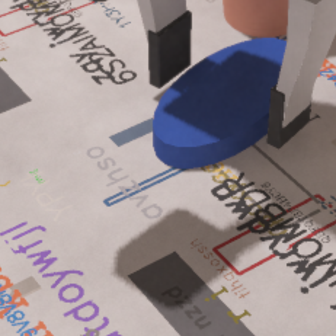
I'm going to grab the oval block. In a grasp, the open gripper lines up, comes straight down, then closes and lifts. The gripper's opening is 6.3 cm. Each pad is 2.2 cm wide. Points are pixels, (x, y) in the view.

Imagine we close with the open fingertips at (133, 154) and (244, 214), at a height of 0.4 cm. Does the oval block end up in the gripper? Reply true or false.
false
